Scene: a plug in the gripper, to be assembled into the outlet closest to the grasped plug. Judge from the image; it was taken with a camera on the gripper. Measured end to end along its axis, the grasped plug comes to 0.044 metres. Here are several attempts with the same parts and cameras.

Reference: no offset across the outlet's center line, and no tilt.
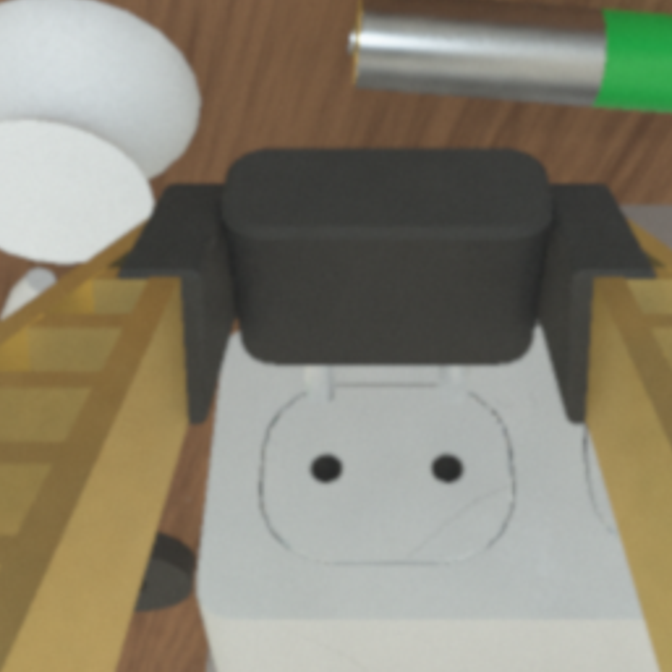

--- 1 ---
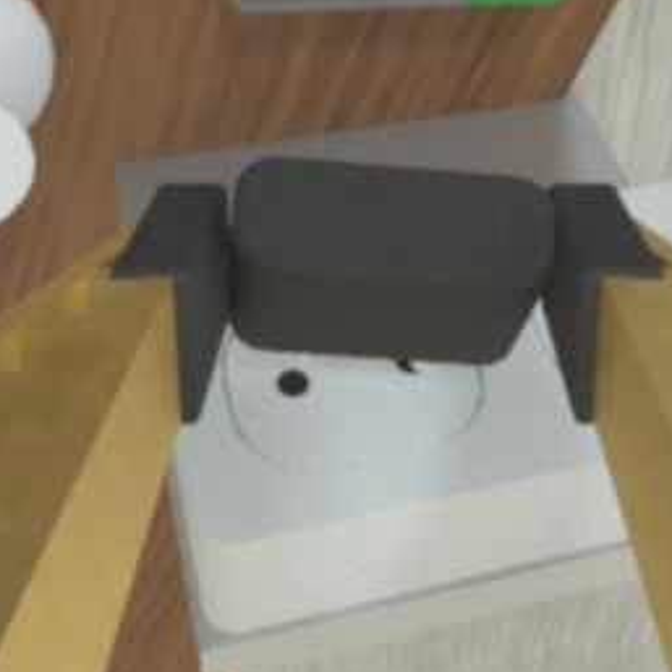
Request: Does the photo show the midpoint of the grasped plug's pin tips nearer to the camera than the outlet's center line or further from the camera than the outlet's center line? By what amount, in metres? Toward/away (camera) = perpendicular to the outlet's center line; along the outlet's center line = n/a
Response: nearer, 0.0036 m

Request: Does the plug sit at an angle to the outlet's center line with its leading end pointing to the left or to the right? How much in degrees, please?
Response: left, 4°

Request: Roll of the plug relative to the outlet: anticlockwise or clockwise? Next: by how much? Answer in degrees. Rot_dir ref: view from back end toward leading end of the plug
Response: clockwise, 16°

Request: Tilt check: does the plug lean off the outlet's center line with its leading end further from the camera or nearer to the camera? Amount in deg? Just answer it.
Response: further, 14°
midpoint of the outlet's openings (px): [352, 371]

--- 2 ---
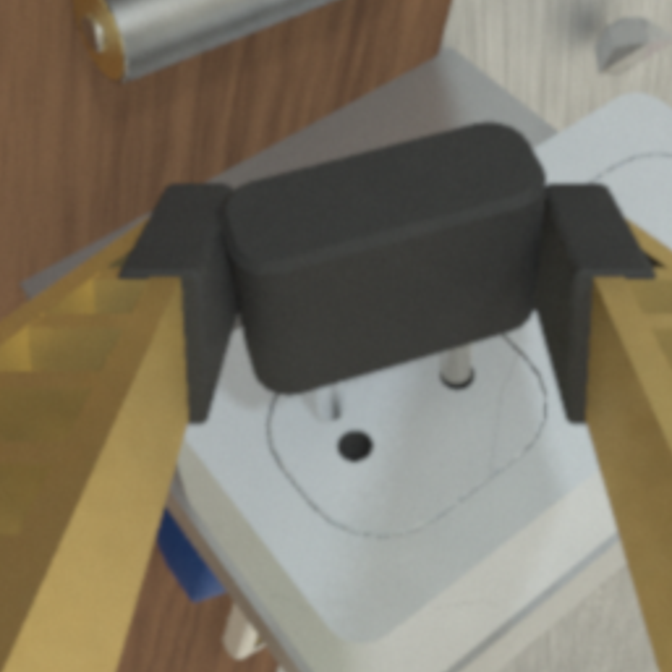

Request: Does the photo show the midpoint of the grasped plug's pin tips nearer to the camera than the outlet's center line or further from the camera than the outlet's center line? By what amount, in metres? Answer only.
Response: further, 0.0019 m

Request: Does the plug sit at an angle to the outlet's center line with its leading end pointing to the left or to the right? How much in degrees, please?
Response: right, 1°

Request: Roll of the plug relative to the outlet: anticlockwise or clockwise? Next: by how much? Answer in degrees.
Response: clockwise, 20°

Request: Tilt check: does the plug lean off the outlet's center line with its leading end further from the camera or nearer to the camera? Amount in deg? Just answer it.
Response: 0°
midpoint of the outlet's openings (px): [407, 409]

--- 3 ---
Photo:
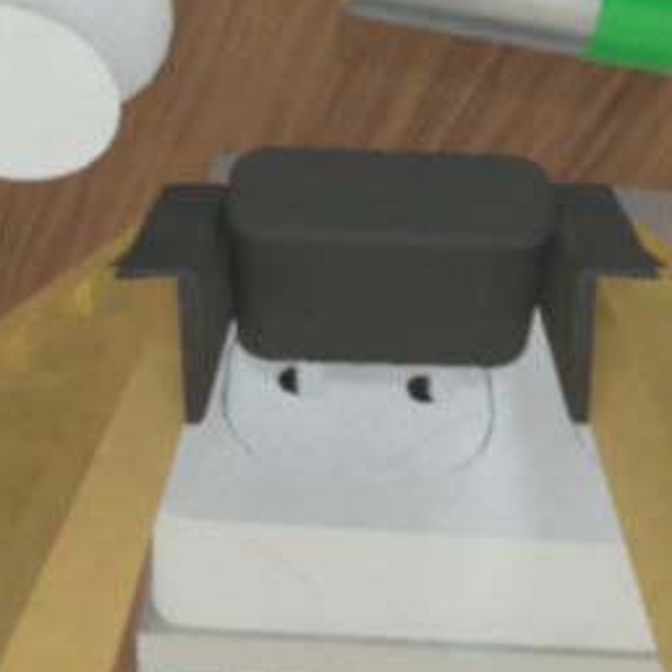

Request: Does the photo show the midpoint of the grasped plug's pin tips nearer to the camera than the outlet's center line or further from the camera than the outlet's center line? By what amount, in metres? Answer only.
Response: nearer, 0.0018 m

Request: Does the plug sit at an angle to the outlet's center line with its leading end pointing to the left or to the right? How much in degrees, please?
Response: right, 3°

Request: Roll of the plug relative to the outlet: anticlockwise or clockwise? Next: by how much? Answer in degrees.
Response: 0°

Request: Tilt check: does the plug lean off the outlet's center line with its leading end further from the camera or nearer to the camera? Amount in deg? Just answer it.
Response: further, 7°
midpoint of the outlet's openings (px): [359, 384]

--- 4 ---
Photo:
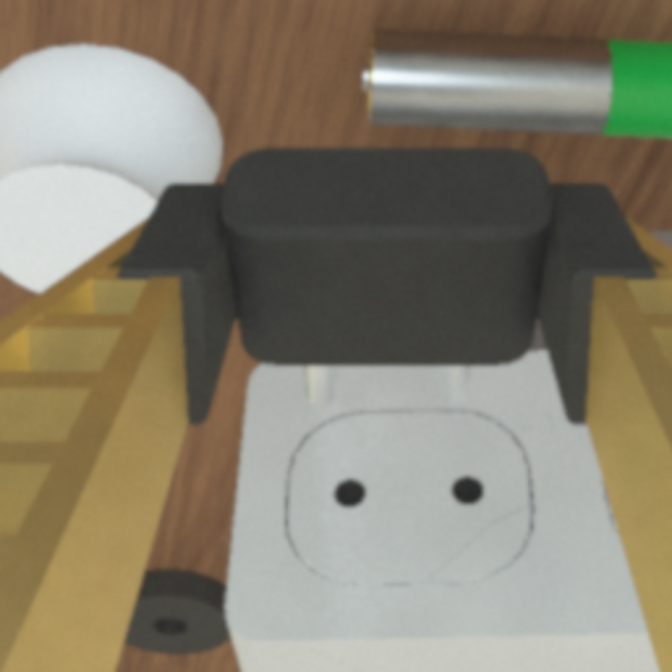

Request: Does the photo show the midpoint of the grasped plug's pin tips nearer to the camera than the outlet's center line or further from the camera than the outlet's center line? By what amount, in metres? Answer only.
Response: nearer, 0.0007 m

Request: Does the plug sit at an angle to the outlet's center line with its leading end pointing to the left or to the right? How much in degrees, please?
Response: left, 2°

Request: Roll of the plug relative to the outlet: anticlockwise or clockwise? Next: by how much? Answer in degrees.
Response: 0°

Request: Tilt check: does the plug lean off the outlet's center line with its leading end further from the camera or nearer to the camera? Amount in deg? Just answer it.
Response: further, 2°
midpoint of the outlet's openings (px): [408, 491]

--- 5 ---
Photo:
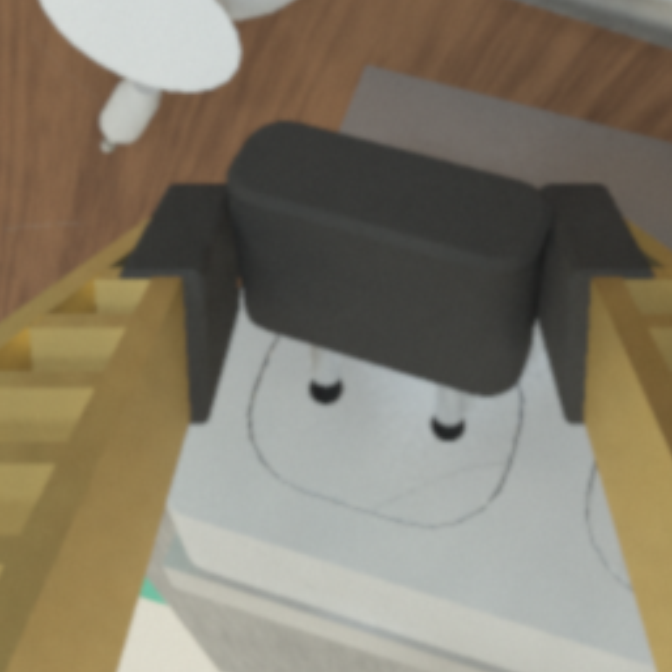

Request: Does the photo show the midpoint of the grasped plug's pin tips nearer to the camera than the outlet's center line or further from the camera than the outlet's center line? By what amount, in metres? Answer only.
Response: nearer, 0.0003 m

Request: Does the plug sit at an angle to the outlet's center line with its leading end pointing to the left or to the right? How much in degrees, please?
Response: right, 1°

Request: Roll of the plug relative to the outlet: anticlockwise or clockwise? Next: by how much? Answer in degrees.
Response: clockwise, 3°

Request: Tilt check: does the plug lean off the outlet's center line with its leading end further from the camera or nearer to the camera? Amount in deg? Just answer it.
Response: nearer, 11°
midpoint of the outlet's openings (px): [386, 406]

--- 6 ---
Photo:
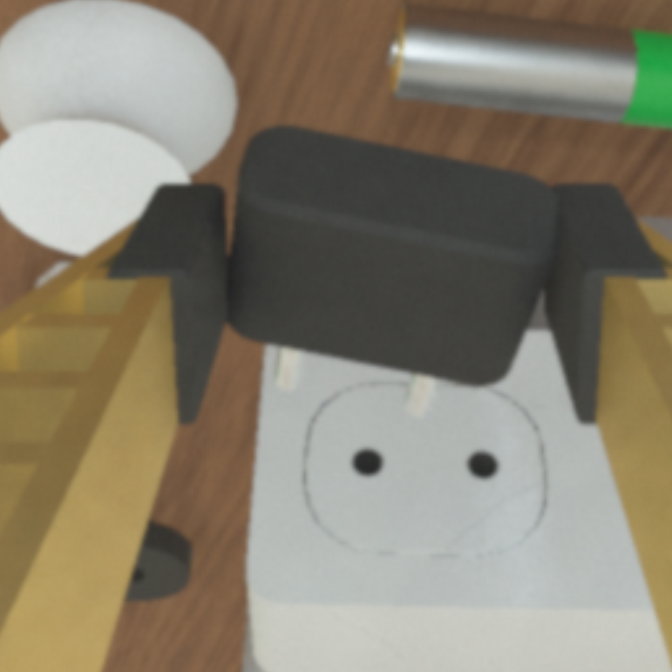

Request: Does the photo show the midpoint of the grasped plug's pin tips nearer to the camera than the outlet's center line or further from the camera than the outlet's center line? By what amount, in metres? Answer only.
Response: nearer, 0.0062 m

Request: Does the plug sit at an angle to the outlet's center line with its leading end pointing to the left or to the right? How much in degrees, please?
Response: left, 7°

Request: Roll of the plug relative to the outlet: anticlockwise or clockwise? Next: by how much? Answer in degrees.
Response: clockwise, 7°

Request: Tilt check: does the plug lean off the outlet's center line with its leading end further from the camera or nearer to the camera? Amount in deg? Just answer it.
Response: nearer, 1°
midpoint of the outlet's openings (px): [425, 463]

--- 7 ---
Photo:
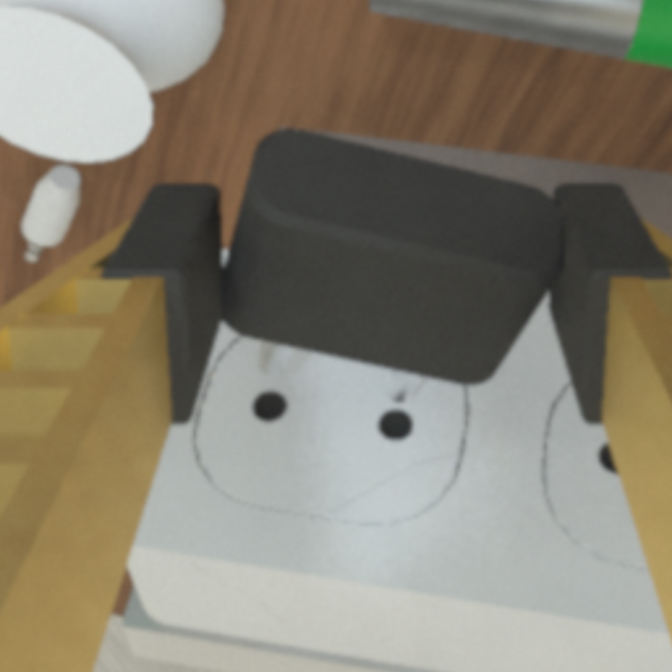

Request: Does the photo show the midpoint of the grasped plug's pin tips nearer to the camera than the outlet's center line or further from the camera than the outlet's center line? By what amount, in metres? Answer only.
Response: further, 0.0030 m

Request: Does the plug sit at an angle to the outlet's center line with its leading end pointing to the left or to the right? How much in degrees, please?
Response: left, 15°

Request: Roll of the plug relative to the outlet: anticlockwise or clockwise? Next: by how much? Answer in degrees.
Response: anticlockwise, 4°

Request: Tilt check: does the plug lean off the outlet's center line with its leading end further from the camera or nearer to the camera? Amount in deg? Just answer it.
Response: further, 4°
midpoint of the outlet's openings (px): [332, 415]
